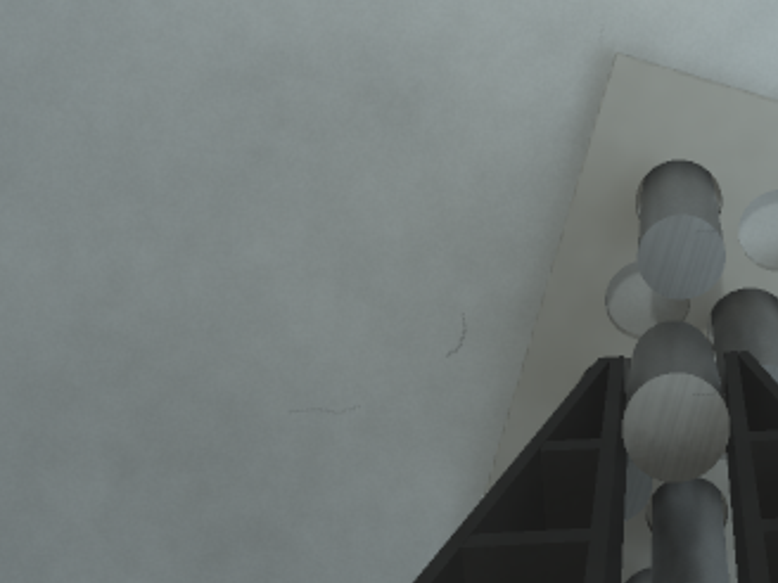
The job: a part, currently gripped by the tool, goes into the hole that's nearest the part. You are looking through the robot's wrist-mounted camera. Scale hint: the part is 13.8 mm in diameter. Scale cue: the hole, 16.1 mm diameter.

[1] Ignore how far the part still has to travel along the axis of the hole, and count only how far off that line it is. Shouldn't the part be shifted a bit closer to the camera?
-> Yes
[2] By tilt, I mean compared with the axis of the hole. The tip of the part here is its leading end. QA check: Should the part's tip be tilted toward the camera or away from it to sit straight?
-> The tip should be tilted 13.2° toward the camera.
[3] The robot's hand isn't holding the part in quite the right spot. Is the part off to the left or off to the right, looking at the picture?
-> It's off to the right.
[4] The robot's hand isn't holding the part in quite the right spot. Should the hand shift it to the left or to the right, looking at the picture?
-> It should shift it to the left.
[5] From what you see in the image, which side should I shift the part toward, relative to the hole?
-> The left
